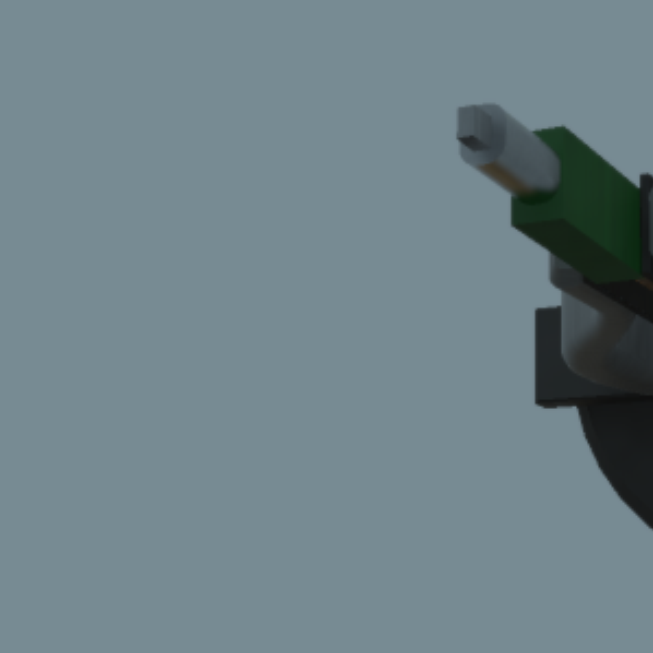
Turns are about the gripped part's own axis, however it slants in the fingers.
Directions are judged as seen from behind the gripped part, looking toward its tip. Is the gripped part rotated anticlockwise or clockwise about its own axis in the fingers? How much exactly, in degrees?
0 degrees
